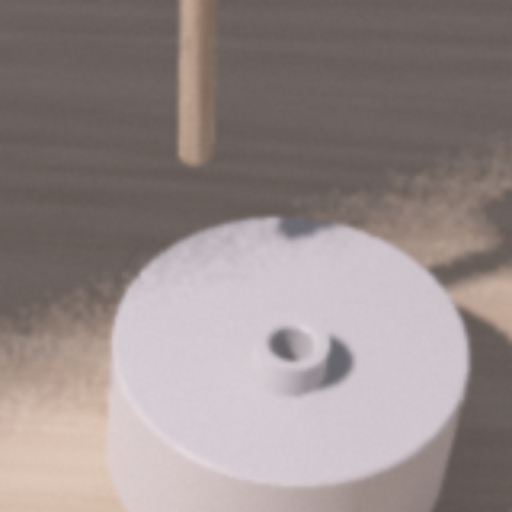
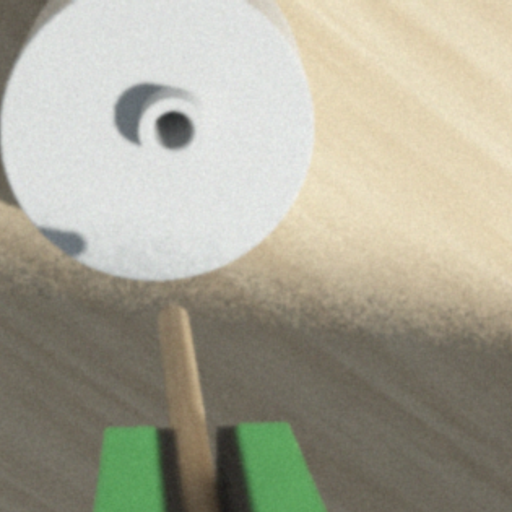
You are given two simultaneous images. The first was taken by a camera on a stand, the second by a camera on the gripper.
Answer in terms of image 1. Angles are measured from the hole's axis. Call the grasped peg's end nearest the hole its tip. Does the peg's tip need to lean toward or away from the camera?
It needs to lean toward the camera.

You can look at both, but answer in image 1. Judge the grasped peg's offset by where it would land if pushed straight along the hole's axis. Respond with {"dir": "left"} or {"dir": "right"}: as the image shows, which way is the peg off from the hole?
{"dir": "left"}

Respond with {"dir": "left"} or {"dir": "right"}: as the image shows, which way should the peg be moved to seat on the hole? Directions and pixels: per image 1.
{"dir": "right"}

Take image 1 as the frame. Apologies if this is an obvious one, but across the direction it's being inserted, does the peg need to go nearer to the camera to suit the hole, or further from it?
nearer

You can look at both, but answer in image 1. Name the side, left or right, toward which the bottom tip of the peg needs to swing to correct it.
left
